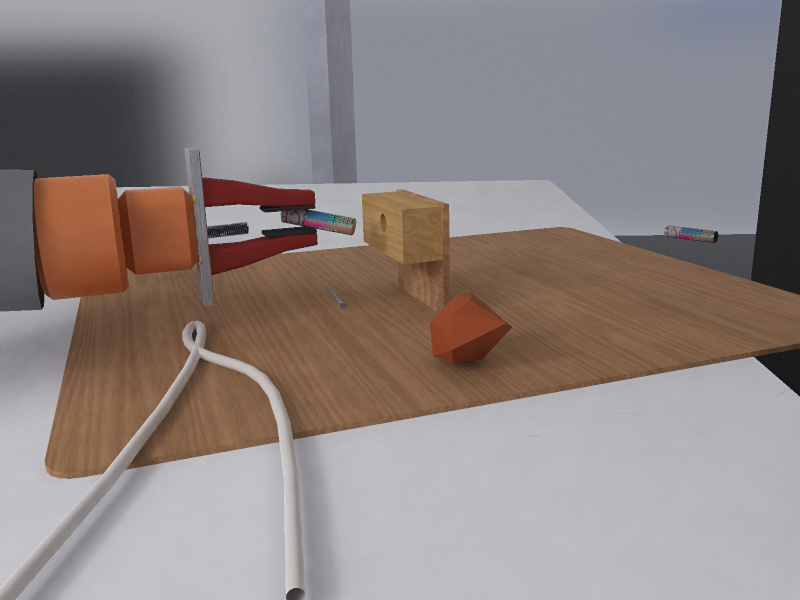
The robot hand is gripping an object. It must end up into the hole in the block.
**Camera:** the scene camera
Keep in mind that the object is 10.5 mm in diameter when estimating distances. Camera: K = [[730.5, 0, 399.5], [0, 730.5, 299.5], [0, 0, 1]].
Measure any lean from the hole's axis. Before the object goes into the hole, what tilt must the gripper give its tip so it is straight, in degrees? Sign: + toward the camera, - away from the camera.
-28°
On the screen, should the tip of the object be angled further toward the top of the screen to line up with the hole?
Yes
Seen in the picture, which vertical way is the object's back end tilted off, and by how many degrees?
Up, 15°
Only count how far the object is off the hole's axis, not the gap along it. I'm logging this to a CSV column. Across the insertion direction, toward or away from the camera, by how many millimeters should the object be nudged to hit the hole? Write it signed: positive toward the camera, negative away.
-7.2
